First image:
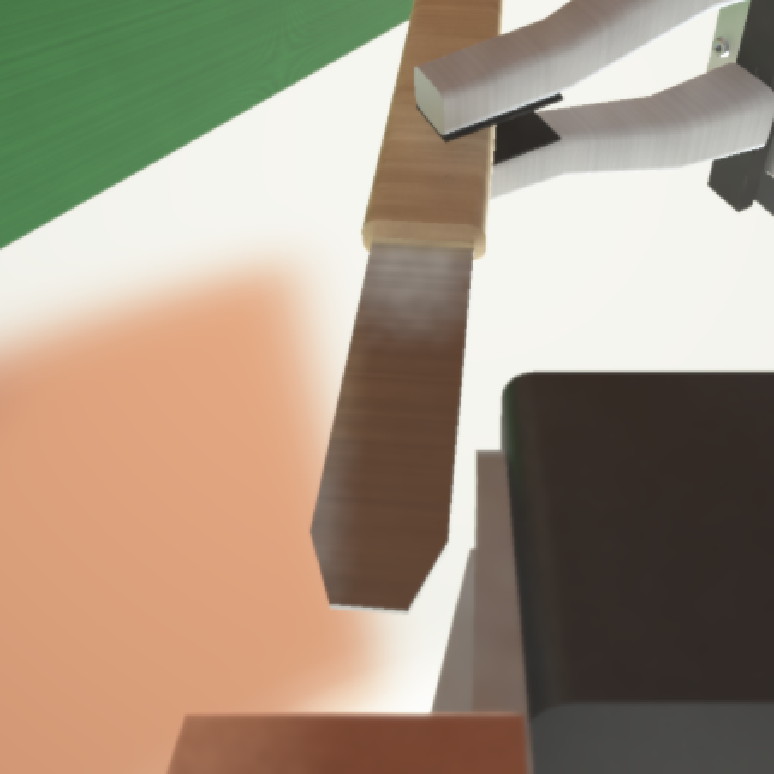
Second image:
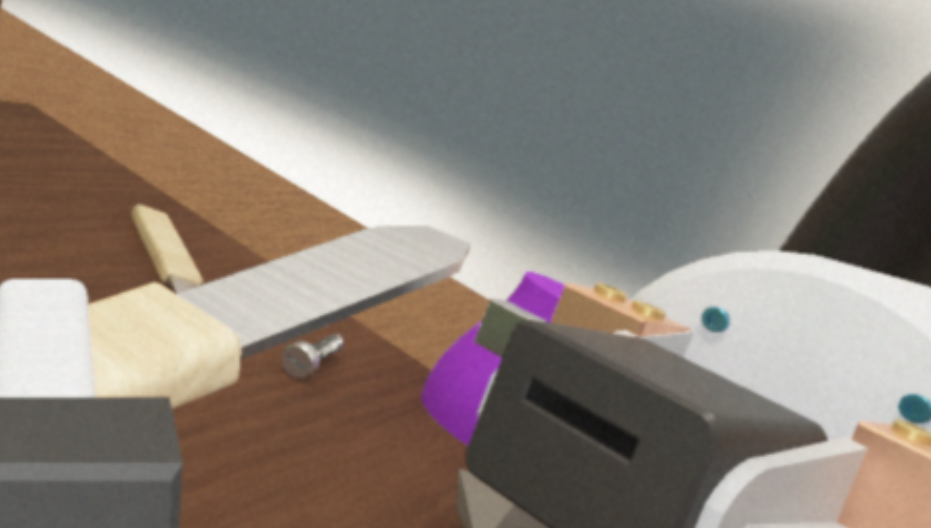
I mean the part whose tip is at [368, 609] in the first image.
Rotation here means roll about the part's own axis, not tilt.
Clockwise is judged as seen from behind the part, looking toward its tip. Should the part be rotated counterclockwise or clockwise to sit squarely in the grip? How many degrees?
Clockwise, 1.0 deg
